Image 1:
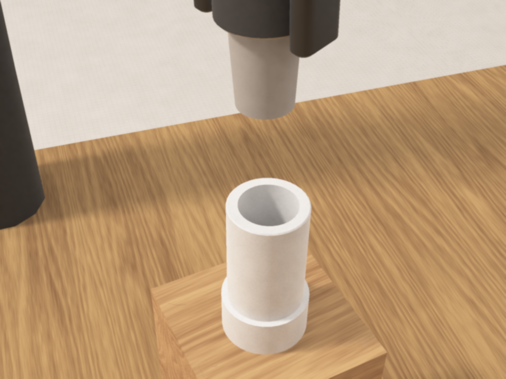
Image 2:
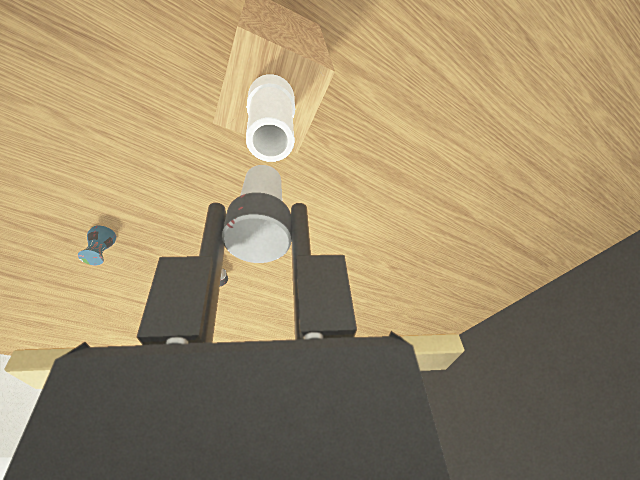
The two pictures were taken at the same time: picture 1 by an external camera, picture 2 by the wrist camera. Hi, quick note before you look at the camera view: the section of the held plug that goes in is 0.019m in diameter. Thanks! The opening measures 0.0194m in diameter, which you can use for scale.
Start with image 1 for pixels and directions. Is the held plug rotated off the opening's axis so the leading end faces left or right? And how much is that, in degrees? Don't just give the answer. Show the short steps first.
Leading end at [264, 102]
20 mm back along its center line: [264, 37]
If it were straight, that would be at [266, 38]
The difference has a component of 2.1 px left
At about 3.85 px/mm, that's 2.1 / 3.85 = 0.5 mm
Its tail end leans asin(0.5 / 20) = 1° that way, so its leading end points right
Answer: Right, 1 degree
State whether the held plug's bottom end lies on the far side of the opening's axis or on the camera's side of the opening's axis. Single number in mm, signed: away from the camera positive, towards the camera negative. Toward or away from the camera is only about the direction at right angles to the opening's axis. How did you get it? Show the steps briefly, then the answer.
Image 1: leading end at [264, 102], opening at [268, 204]
Image 2: leading end at [263, 180], opening at [270, 141]
Let g be the gap along the axis, d the offset away from image 1's camera, and s the offset to the right in image 1
s ≈ -2.0 mm
In image 1 it looks 28.3 mm out along the axis: 0.74 g + 0.67 d = 28.3
In image 2 it looks 17.9 mm out along the axis: 0.48 g - 0.63 d - 0.6 s = 17.9
Solving: g = 36.8 mm, d = 1.6 mm
Answer: 1.6
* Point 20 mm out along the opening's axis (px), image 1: [270, 153]
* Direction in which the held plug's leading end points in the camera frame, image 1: [0.01, 0.77, 0.64]
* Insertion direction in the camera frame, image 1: [-0.01, 0.75, 0.66]
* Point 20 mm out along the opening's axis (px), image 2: [269, 161]
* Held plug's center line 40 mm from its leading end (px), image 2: [256, 240]
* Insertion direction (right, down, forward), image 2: [-0.08, -0.71, 0.70]
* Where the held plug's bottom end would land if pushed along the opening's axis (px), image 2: [265, 140]
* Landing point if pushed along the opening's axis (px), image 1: [262, 200]
